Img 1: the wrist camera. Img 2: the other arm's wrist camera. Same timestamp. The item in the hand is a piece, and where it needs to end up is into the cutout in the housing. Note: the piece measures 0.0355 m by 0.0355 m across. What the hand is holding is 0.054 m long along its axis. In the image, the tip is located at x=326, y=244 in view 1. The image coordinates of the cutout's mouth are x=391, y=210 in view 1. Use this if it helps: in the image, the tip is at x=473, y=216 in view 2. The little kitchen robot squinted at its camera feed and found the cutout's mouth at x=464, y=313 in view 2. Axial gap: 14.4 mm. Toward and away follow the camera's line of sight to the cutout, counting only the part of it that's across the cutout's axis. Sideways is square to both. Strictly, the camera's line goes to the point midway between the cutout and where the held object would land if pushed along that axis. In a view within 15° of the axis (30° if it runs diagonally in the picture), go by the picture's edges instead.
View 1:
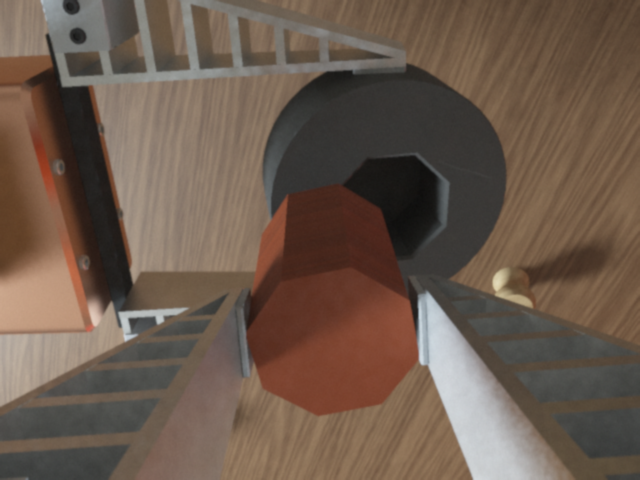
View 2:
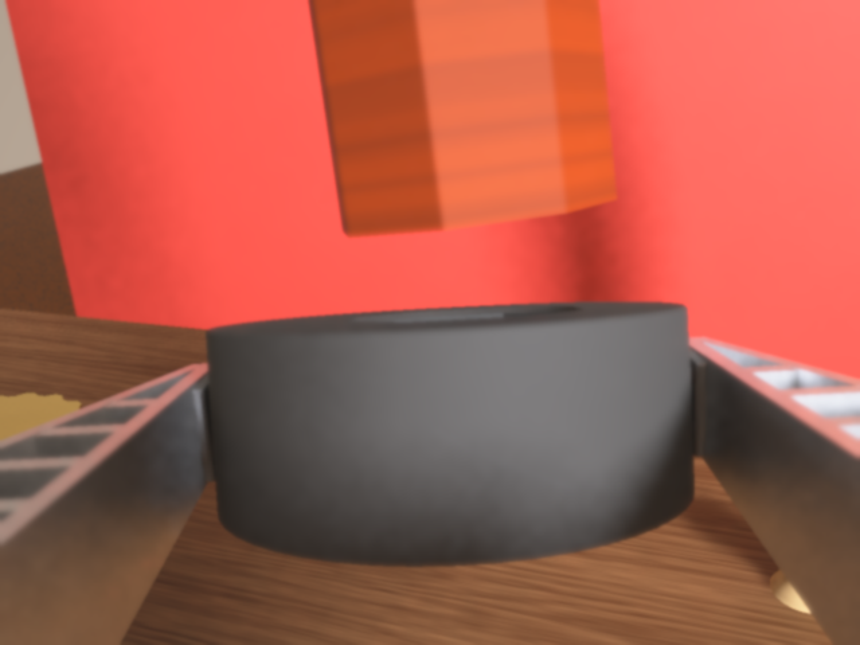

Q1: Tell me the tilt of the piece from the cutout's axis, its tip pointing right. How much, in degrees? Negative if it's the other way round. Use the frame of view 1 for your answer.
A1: 6

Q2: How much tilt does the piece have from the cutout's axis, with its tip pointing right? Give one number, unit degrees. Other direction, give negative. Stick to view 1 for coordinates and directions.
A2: 6

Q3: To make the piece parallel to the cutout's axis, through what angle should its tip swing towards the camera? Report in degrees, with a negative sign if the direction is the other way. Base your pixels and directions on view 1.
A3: 7
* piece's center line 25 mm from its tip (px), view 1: x=329, y=283
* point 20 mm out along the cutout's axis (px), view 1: x=409, y=239
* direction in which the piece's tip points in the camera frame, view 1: [-0.02, -0.40, 0.92]
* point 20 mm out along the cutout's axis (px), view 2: x=458, y=193
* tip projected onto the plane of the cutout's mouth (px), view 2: x=479, y=320
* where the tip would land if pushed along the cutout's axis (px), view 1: x=318, y=223

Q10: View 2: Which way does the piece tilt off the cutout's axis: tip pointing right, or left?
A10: right
